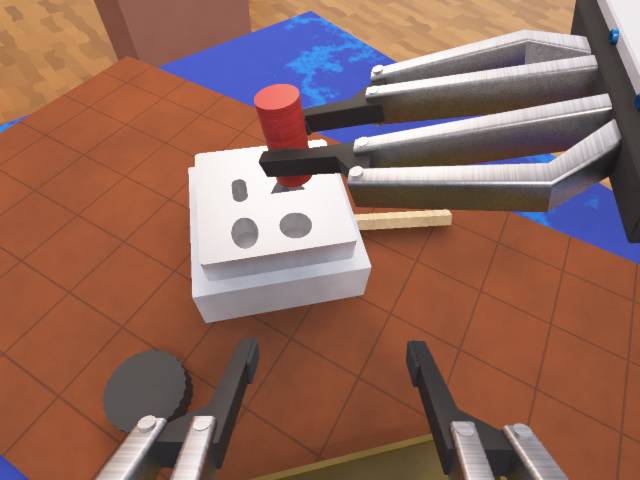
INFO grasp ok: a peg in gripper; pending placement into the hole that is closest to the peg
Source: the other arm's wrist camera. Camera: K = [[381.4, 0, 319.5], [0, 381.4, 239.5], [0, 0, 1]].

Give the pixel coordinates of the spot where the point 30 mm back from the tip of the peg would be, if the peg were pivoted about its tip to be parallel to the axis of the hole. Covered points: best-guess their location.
(293, 121)
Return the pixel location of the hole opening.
(295, 225)
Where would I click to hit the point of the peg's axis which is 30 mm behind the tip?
(281, 118)
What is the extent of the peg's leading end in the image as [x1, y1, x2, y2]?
[275, 161, 313, 187]
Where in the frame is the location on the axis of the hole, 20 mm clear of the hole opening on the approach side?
(295, 201)
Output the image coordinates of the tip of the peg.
(294, 174)
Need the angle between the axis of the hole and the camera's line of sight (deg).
37.1 deg
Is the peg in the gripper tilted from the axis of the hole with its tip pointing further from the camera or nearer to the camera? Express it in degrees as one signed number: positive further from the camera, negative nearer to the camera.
-4.3
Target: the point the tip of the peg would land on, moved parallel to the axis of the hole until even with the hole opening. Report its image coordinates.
(295, 225)
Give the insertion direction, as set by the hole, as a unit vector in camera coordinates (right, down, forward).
[-0.04, 0.57, 0.82]
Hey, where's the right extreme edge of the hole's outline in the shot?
(312, 224)
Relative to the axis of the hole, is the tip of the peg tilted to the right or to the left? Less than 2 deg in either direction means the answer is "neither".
right
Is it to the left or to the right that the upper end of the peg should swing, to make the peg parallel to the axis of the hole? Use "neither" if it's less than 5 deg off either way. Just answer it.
right
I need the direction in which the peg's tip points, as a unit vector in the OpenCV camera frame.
[0.12, 0.62, 0.77]
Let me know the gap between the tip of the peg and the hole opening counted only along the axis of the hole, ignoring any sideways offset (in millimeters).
39.7 mm
